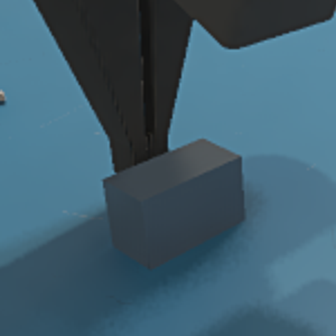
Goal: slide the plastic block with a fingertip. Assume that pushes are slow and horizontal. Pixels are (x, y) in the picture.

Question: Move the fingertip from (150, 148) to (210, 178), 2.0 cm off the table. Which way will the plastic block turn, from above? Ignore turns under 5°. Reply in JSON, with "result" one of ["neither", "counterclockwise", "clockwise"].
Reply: {"result": "clockwise"}
